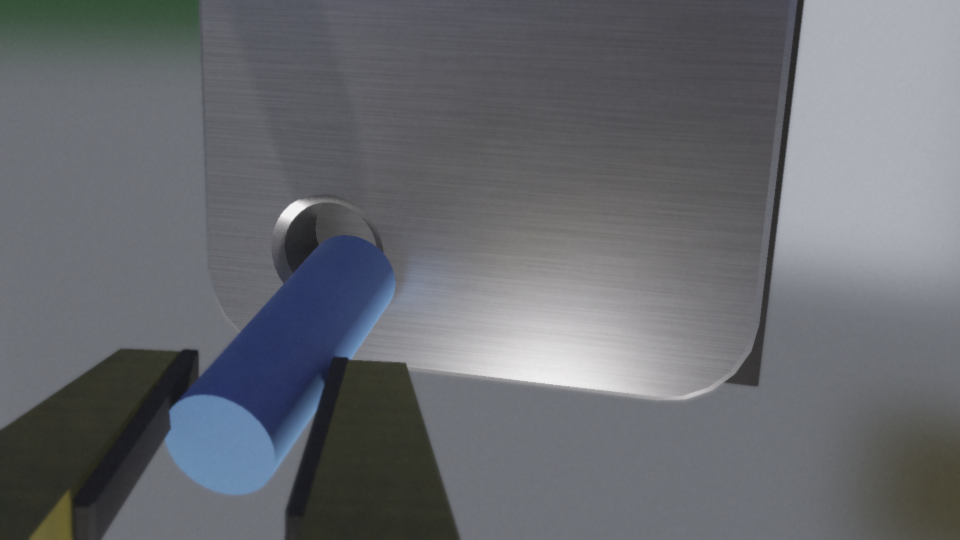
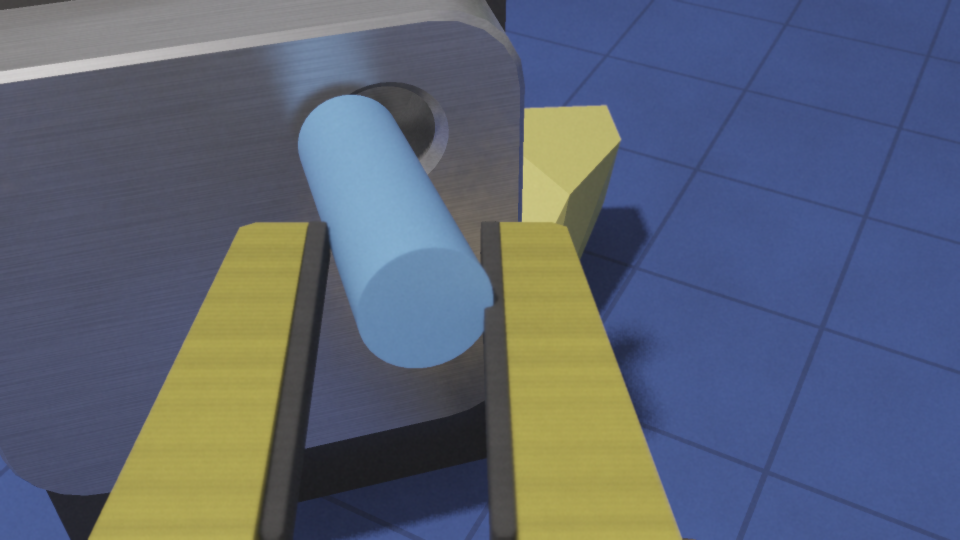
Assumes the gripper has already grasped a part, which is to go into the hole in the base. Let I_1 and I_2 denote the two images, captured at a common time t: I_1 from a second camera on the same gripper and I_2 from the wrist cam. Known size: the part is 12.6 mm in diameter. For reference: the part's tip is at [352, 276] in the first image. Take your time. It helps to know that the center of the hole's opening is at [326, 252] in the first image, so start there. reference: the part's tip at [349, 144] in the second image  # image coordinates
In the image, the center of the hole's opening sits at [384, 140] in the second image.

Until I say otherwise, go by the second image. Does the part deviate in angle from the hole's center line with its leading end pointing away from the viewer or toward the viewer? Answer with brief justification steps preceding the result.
If it were straight, the part would be seen about 35° from end-on
It's seen about 24° from end-on
Its tail end leans 35 - 24 = 11° toward the viewer, so its leading end points away from the viewer
Final answer: away
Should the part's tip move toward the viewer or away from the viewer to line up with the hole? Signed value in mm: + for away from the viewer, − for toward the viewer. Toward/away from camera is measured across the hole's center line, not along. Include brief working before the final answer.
The second image: leading end at [349, 144], hole at [384, 140]
The first image: leading end at [352, 276], hole at [326, 252]
Let g be the gap along the axis, d the offset away from the second image's camera, and s the offset to the right in the second image
s ≈ -4.3 mm
In the second image it looks -1.0 mm out along the axis: 0.58 g + 0.81 d + 0.02 s = -1.0
In the first image it looks -1.1 mm out along the axis: 0.43 g - 0.38 d + 0.82 s = -1.1
Solving: g = 2.8 mm, d = -3.2 mm
Final answer: 3.2
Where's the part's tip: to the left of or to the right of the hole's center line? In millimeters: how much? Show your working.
Leading end at [349, 144], hole at [384, 140]
Gap along the axis ≈ 2.8 mm
Pushed straight in, it lands at [345, 131]
Its miss has a component of 33.8 px to the left
Scale that way ≈ 7.95 px/mm
Offset = 33.8 / 7.95 = 4.3 mm
Final answer: left, 4.3 mm
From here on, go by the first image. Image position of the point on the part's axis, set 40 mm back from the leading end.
[219, 445]
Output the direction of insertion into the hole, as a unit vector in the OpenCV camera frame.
[0.22, -0.25, 0.94]
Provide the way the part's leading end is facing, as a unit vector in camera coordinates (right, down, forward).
[0.24, -0.44, 0.87]
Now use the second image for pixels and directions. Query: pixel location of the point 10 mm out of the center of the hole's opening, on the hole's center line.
[401, 186]
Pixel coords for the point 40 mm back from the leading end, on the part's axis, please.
[426, 309]
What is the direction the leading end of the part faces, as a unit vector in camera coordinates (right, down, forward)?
[-0.28, -0.48, 0.83]
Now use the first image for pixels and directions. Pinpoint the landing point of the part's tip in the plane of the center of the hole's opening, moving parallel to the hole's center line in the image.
[358, 271]
